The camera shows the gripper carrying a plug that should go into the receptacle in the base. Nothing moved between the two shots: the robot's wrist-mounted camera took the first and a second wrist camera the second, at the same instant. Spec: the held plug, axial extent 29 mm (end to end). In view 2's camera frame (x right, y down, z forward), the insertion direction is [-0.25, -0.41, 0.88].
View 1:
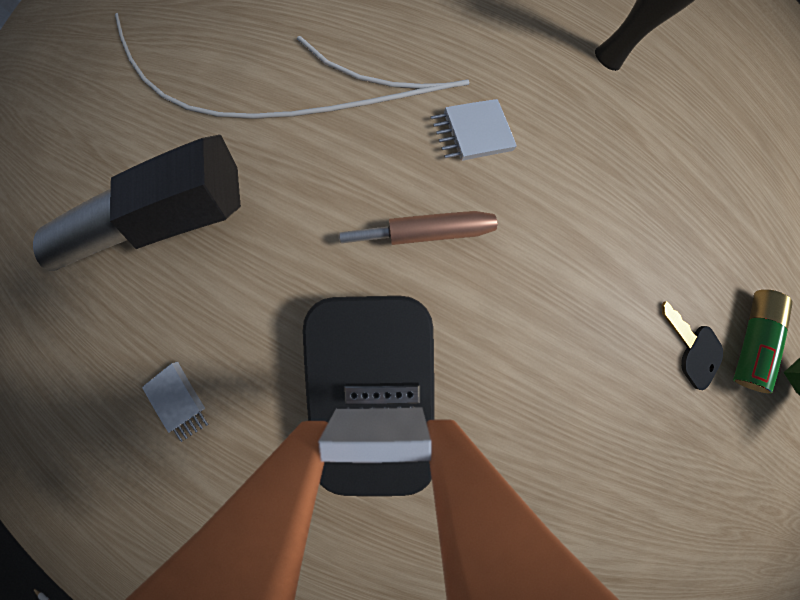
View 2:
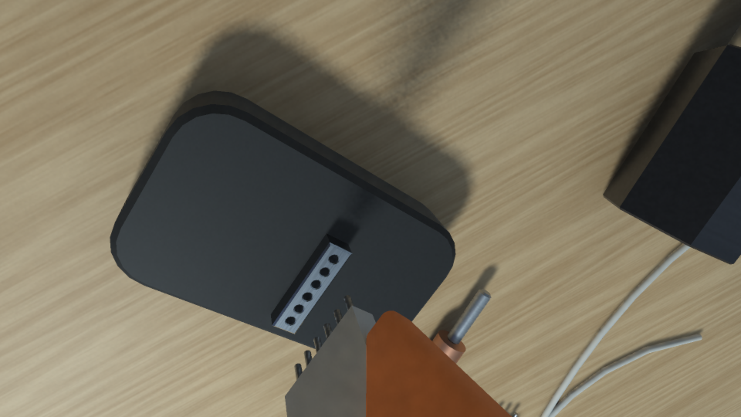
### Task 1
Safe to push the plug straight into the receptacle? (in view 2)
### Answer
Yes. It's lined up and straight, so push it straight in.
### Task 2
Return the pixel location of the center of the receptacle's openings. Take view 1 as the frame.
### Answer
[381, 395]
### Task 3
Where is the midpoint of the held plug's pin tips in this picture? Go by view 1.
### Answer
[380, 409]
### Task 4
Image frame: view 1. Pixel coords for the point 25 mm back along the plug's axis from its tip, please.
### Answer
[375, 445]
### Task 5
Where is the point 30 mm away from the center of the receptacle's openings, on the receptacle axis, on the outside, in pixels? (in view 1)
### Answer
[377, 429]
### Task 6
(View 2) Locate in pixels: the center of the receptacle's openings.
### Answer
[311, 290]
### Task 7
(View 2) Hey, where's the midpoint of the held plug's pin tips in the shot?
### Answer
[322, 332]
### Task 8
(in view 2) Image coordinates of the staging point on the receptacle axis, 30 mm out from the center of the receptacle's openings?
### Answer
[338, 395]
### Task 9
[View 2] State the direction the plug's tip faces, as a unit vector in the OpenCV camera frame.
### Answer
[-0.25, -0.42, 0.87]
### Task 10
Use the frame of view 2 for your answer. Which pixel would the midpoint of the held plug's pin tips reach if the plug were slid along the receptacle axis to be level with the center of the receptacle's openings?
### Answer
[311, 291]
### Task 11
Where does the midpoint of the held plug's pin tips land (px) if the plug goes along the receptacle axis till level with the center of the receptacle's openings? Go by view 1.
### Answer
[382, 395]
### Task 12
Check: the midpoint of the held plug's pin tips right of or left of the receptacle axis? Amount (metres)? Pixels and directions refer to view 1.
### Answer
0.000 m
